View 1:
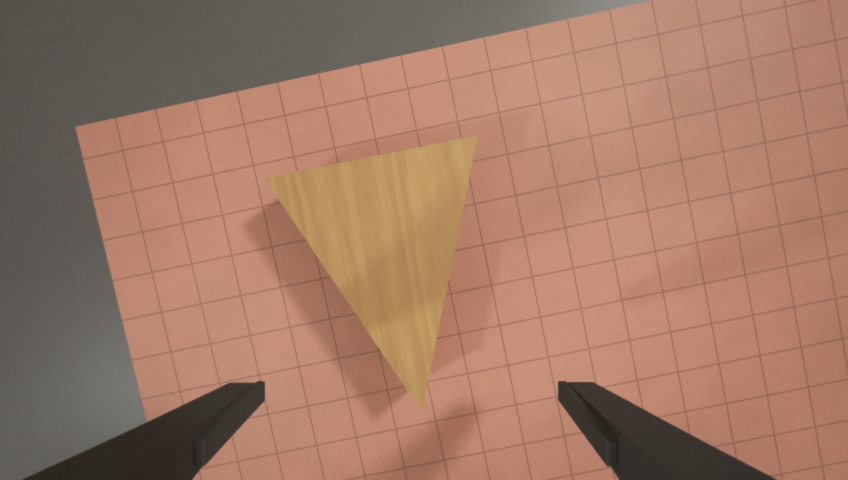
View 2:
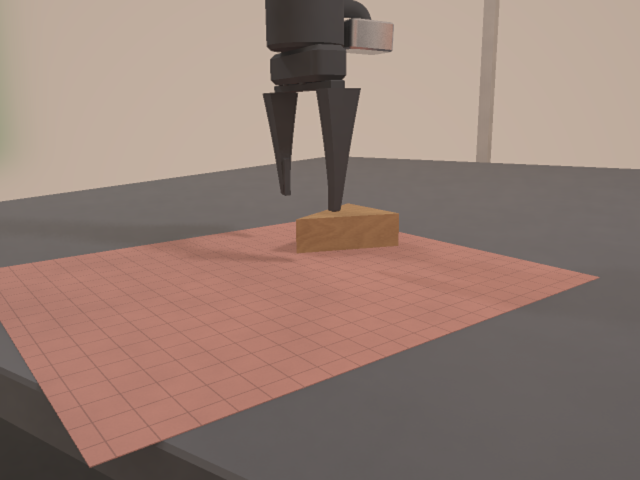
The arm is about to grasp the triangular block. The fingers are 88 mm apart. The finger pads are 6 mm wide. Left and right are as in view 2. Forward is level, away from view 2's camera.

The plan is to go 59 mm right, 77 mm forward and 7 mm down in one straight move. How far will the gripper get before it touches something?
All the way
